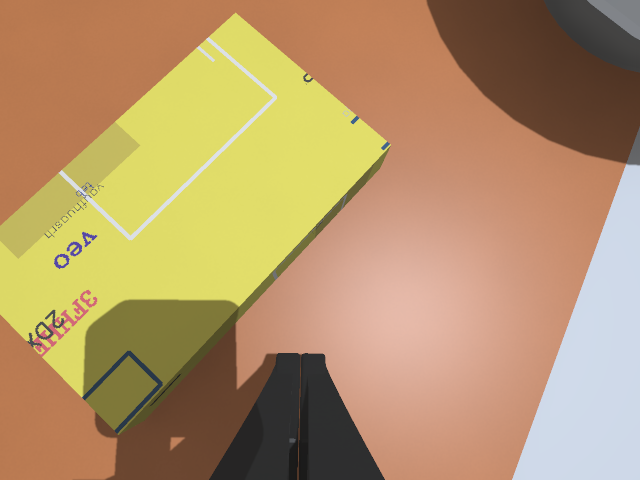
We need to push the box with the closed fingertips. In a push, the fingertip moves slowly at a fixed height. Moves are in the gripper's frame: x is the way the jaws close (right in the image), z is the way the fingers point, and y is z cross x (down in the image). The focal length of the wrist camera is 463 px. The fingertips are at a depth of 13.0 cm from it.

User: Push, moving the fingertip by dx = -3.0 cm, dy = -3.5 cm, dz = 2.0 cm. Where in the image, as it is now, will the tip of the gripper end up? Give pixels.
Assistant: [202, 232]

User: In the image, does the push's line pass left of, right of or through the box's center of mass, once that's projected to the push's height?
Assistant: Through it

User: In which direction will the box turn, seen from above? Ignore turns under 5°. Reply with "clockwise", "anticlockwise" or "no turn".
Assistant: no turn

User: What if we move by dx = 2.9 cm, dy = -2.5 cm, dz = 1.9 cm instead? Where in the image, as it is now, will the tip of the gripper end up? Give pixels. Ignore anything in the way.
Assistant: [399, 267]
